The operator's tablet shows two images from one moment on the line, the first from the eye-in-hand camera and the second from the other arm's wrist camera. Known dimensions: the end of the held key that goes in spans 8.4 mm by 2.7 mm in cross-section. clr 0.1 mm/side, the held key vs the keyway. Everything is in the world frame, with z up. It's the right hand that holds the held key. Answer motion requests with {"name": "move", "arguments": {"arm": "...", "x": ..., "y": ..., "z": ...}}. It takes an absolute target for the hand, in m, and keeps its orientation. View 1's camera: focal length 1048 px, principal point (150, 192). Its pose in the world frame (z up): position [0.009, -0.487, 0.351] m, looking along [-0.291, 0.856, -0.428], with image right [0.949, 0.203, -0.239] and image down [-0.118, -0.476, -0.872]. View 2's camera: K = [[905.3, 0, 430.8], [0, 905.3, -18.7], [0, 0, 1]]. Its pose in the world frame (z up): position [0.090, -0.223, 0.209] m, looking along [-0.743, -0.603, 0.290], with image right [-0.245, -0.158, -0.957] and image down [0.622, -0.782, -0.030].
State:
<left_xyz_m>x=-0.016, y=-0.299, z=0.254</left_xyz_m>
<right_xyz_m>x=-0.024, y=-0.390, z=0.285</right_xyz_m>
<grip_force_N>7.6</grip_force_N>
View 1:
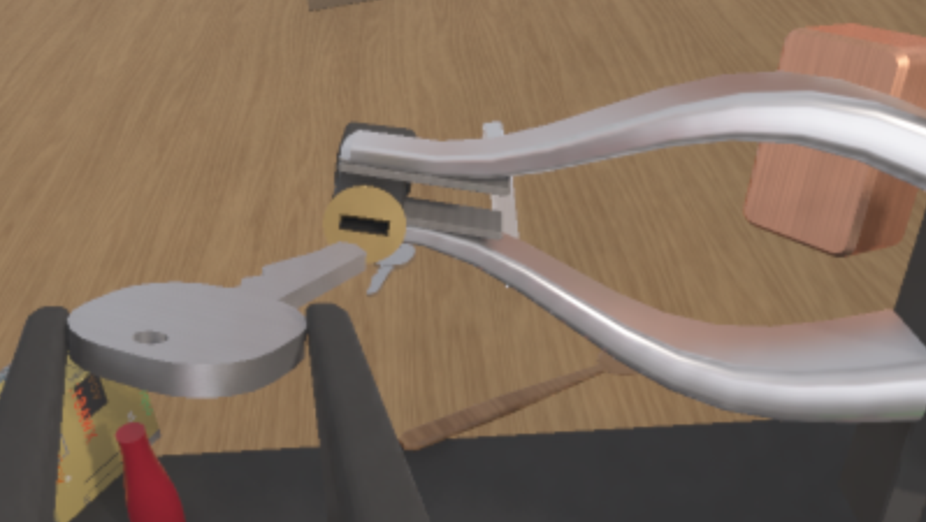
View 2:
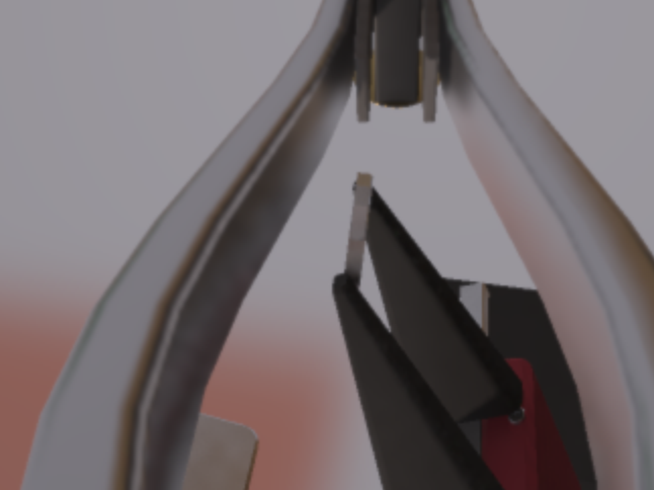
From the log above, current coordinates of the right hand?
x=-0.024, y=-0.390, z=0.285

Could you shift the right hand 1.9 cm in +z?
{"name": "move", "arguments": {"arm": "right", "x": -0.024, "y": -0.390, "z": 0.304}}
